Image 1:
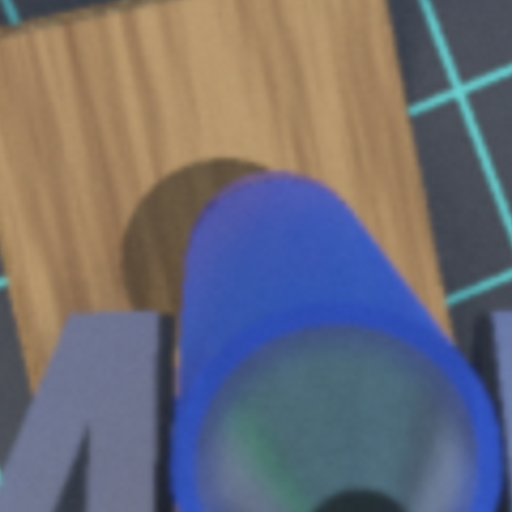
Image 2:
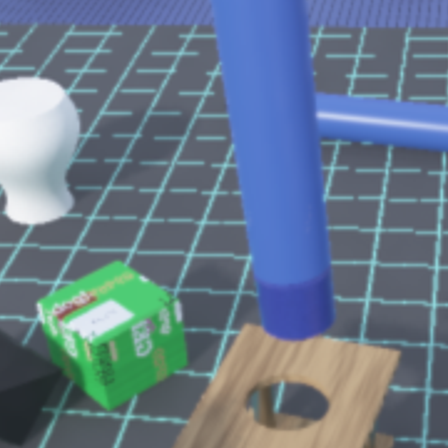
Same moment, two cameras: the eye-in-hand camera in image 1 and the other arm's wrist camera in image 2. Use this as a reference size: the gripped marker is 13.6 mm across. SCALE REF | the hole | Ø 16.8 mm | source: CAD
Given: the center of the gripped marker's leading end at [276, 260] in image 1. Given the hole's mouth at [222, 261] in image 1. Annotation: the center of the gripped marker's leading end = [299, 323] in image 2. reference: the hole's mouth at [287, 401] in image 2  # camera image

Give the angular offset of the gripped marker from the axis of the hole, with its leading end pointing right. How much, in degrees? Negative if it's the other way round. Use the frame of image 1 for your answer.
6
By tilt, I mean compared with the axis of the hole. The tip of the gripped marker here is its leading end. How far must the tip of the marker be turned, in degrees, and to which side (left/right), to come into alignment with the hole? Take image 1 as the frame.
6 degrees, left
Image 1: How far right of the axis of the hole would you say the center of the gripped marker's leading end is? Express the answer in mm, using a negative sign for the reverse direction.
1.8
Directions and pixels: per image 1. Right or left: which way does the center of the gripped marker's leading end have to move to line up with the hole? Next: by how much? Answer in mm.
1.8 mm left
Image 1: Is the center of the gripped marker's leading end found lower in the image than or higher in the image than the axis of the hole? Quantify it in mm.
1.8 mm higher
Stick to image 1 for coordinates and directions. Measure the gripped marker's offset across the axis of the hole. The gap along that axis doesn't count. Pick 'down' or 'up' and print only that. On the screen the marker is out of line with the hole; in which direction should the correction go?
down
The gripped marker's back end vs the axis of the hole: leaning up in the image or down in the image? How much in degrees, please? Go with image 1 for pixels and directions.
1 degree up
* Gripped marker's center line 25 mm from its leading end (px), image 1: [285, 292]
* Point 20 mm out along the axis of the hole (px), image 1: [254, 286]
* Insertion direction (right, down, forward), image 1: [-0.09, -0.17, 0.98]
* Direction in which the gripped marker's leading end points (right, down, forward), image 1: [0.02, -0.16, 0.99]
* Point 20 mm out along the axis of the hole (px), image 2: [285, 318]
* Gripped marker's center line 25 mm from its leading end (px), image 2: [283, 195]
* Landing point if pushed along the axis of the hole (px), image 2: [300, 399]
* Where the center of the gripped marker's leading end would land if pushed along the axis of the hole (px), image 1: [245, 239]
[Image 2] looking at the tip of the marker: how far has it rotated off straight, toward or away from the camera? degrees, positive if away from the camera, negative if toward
-4°
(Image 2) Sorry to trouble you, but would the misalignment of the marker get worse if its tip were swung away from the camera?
No
